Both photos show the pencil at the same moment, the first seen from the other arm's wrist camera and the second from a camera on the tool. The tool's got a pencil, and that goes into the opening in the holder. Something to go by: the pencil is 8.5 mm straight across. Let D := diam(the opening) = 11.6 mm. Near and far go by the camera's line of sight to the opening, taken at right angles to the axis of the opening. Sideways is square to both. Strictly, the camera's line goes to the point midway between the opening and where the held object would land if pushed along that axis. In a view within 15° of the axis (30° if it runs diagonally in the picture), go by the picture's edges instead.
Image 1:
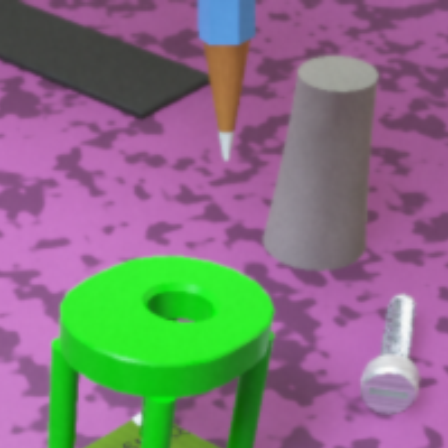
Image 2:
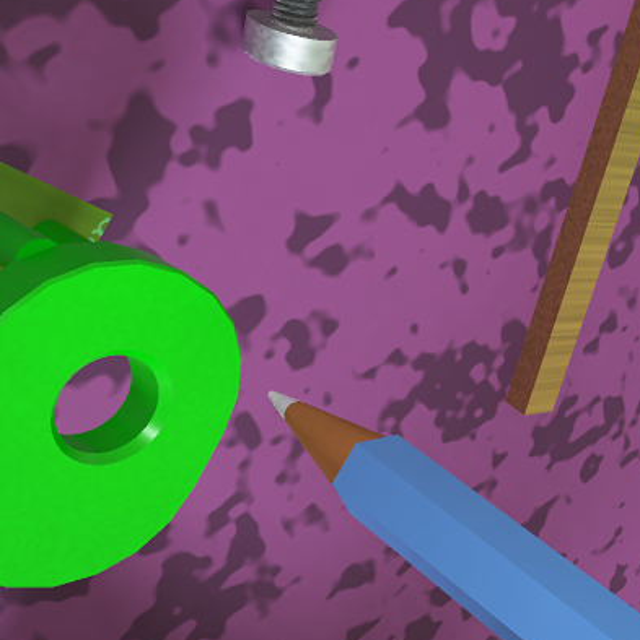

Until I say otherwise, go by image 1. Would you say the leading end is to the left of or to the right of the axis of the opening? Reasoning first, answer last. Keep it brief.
Leading end at (226, 159), opening at (181, 302)
Gap along the axis ≈ 20.9 mm
Pushed straight in, it lands at (210, 278)
Its miss has a component of 25.3 px to the right
Scale that way ≈ 5.81 px/mm
Offset = 25.3 / 5.81 = 4.4 mm
Answer: Right
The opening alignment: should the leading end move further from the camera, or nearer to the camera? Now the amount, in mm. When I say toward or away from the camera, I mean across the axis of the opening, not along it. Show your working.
Image 1: leading end at (226, 159), opening at (181, 302)
Image 2: leading end at (272, 394), opening at (114, 408)
Let g be the gap along the axis, d the offset away from image 1's camera, and s the offset to the right in image 1
s ≈ 4.4 mm
In image 1 it looks 22.8 mm out along the axis: 0.88 g + 0.47 d - 0.01 s = 22.8
In image 2 it looks 10.3 mm out along the axis: 0.64 g - 0.57 d + 0.51 s = 10.3
Solving: g = 20.9 mm, d = 9.4 mm
Answer: 9.4 mm nearer
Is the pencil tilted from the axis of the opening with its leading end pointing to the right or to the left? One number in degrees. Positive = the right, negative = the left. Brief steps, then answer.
Leading end at (226, 159)
20 mm back along its center line: (226, 24)
If it were straight, that would be at (244, 25)
The difference has a component of 18.1 px to the left
At about 6.64 px/mm, that's 18.1 / 6.64 = 2.7 mm
Its back end leans asin(2.7 / 20) = 8° that way, so its leading end points to the right
Answer: +8
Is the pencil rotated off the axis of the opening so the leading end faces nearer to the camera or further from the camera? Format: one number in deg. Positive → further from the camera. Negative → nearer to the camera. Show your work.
If it were straight, the pencil would be seen about 68° from end-on
It's seen about 69° from end-on
Its back end leans 69 - 68 = 1° further from the camera, so its leading end points nearer to the camera
Answer: -1
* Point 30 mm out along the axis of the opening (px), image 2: (294, 526)
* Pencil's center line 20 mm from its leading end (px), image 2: (384, 482)
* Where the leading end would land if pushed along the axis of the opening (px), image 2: (147, 319)
